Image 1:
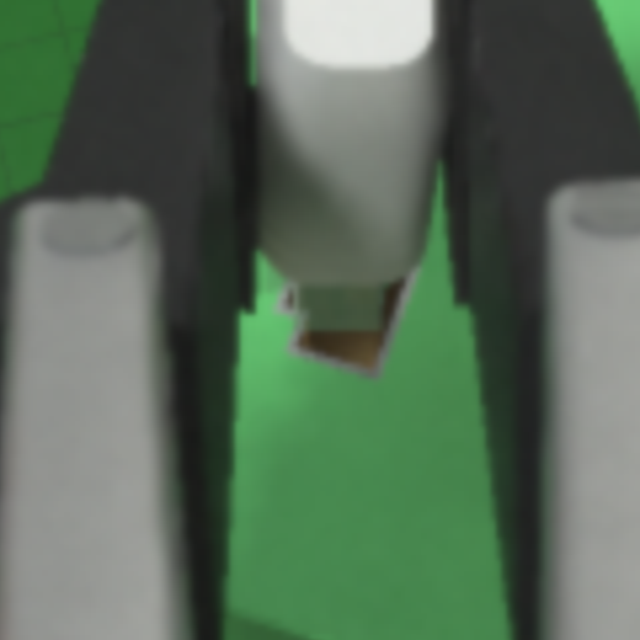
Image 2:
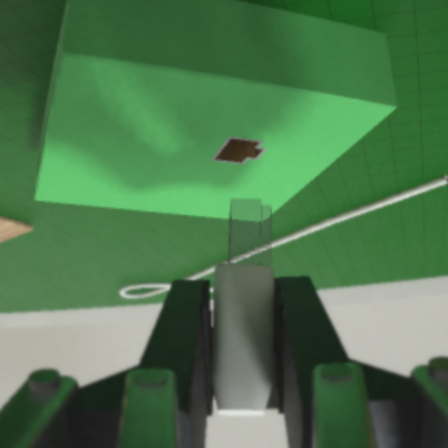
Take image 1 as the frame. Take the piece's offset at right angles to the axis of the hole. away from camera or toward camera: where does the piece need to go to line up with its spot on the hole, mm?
away from camera, 4.3 mm
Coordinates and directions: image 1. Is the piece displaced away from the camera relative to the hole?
No
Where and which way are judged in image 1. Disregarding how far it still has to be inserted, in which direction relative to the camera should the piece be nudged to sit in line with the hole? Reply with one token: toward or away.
away
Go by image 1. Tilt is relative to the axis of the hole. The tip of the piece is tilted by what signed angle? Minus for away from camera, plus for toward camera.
-2°
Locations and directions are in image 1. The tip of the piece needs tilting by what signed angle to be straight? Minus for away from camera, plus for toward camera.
+2°
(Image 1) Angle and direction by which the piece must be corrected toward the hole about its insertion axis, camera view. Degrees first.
21° clockwise
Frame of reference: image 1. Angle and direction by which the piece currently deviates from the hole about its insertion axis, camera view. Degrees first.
21° counterclockwise
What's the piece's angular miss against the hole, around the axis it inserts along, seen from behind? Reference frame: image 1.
21 degrees counterclockwise
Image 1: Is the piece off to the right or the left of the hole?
It's off to the left.
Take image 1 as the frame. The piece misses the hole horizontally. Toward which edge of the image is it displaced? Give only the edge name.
left
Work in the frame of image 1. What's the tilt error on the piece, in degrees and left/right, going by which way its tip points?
3° left
